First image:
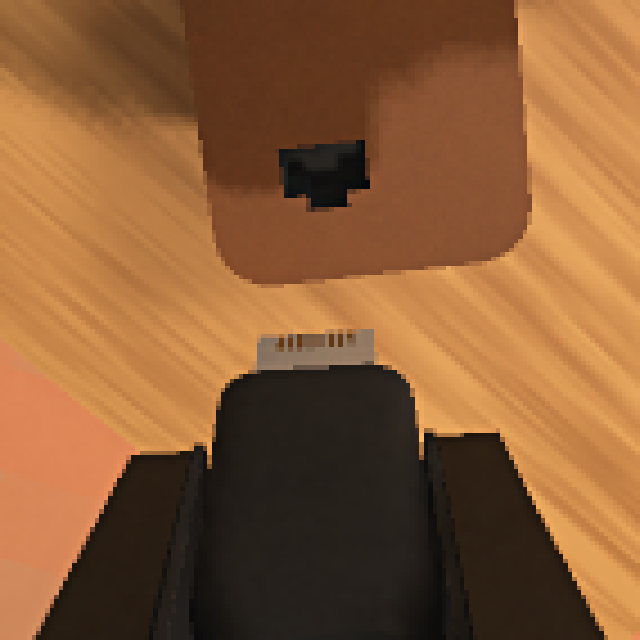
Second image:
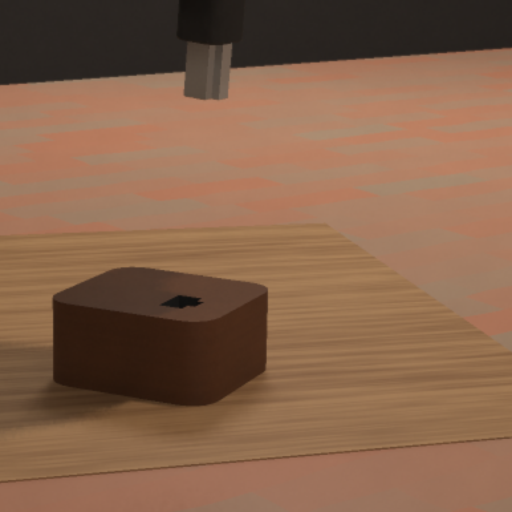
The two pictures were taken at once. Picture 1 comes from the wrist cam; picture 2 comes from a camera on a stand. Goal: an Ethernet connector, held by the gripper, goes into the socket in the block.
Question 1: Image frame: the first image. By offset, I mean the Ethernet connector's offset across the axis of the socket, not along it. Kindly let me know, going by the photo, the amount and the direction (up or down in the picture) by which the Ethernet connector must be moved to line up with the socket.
Up, 7 mm
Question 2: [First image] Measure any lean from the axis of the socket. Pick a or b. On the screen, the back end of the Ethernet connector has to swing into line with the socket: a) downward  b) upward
b
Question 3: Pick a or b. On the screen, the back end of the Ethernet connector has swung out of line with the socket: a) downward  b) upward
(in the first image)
a
